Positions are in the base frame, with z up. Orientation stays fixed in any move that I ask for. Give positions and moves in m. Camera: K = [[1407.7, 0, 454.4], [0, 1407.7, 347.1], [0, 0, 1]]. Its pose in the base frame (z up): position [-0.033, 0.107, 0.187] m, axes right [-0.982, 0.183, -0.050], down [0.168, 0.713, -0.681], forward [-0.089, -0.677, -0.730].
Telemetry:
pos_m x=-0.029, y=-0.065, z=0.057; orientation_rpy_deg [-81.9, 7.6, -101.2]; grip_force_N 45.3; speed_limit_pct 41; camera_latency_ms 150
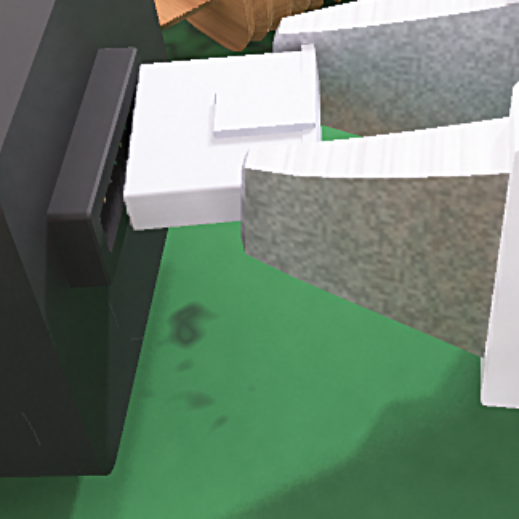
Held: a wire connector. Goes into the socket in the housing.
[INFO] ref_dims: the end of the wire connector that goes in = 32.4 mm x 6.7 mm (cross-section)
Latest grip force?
45.3 N
